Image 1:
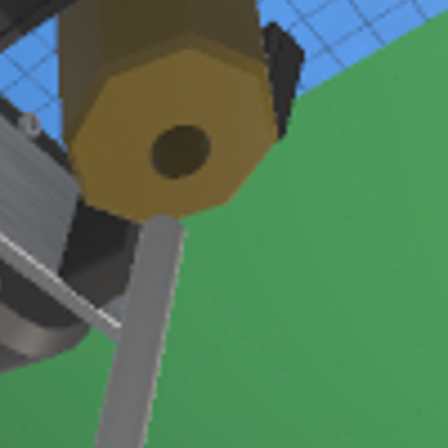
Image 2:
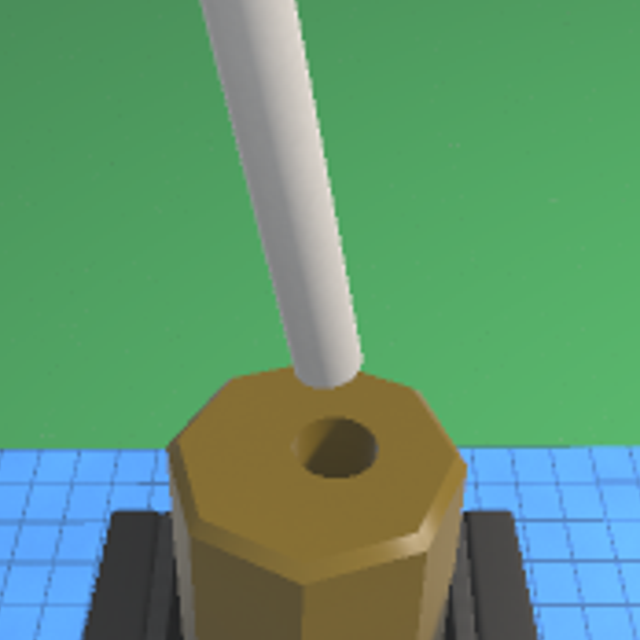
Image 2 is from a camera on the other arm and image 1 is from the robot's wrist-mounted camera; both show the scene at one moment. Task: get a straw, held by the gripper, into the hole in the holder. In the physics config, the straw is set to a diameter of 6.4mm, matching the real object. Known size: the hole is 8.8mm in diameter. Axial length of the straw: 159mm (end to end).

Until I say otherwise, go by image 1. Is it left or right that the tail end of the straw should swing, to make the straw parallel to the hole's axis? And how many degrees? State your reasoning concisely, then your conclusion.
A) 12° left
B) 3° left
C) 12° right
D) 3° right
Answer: Tip at (162, 234)
30 mm back along its center line: (129, 397)
If it were straight, that would be at (178, 403)
The difference has a component of 48.6 px left
At about 7.71 px/mm, that's 48.6 / 7.71 = 6.3 mm
Its tail end leans asin(6.3 / 30) = 12° that way, so its tip points right
So: C
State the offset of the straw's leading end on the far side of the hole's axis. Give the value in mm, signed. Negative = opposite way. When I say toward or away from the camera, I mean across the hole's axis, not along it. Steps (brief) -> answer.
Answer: Image 1: tip at (162, 234), hole at (179, 152)
Image 2: tip at (327, 362), hole at (335, 446)
Let g be the gap along the axis, d the offset away from image 1's camera, and s the offset to the right in image 1
s ≈ -3.5 mm
In image 1 it looks 9.6 mm out along the axis: 0.65 g + 0.76 d + 0.01 s = 9.6
In image 2 it looks 7.5 mm out along the axis: 0.72 g - 0.36 d + 0.59 s = 7.5
Solving: g = 13.7 mm, d = 0.9 mm
So: +0.9
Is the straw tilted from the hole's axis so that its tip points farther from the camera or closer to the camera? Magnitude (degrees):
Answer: Farther, 4°
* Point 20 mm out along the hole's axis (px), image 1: (191, 256)
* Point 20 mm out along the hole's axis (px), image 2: (341, 285)
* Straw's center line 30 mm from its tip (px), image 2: (264, 78)
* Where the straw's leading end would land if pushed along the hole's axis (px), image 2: (324, 471)
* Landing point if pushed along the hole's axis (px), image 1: (156, 163)
